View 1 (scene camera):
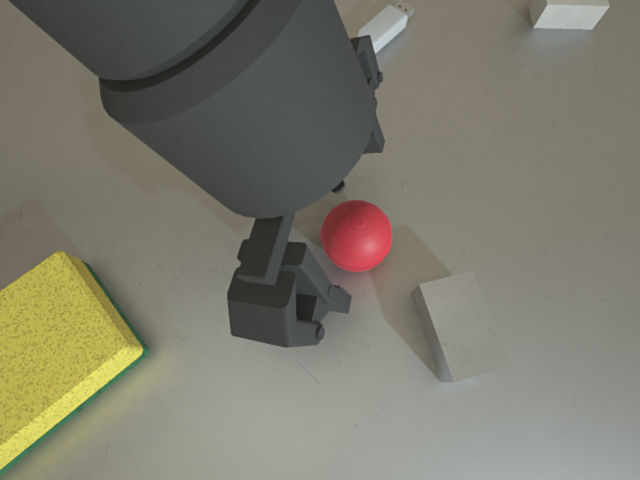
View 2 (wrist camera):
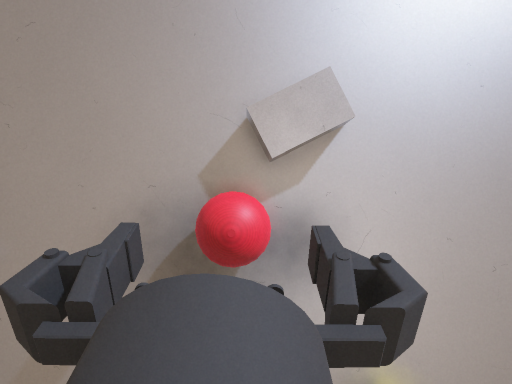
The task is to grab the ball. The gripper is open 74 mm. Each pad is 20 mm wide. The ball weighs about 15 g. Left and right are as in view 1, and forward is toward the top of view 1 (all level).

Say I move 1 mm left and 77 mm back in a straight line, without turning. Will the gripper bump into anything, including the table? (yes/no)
yes
